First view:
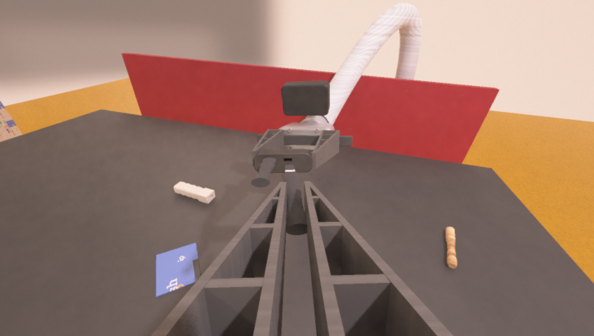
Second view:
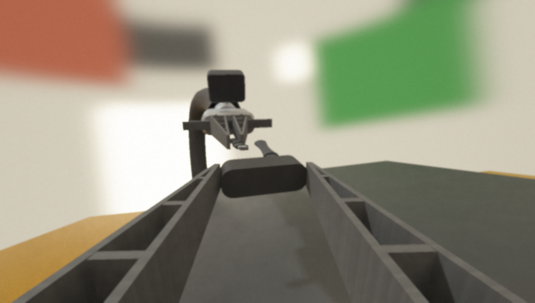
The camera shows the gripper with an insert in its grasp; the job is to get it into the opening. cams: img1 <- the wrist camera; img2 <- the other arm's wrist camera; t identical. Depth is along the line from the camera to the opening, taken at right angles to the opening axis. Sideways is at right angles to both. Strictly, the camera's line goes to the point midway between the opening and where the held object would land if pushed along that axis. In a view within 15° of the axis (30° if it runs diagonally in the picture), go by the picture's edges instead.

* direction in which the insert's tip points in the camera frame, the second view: [0.29, 0.14, -0.95]
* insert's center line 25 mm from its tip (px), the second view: (239, 145)
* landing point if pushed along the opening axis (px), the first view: (289, 156)
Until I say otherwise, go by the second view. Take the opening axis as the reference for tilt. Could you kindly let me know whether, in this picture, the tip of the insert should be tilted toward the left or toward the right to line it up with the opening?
The tip should be tilted toward the left.
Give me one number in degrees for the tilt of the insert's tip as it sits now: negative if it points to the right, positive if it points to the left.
-7°
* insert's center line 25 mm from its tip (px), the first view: (291, 183)
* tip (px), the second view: (245, 149)
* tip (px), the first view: (289, 165)
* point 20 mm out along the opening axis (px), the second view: (248, 155)
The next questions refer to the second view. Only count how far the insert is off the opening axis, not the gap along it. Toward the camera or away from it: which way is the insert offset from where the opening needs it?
Toward
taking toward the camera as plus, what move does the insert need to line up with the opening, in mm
-3.1 mm
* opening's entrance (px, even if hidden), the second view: (253, 165)
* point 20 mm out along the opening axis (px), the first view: (287, 166)
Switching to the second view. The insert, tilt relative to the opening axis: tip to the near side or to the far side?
near side
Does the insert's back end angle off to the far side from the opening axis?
yes
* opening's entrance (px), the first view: (287, 159)
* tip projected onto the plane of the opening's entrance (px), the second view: (250, 161)
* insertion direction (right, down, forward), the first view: [-0.02, -0.28, 0.96]
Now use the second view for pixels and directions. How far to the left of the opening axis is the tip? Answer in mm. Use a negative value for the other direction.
0.5
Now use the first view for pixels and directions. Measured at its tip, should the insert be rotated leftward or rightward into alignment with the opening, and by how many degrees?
Rightward, 4°
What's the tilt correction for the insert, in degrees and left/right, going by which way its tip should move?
4° right
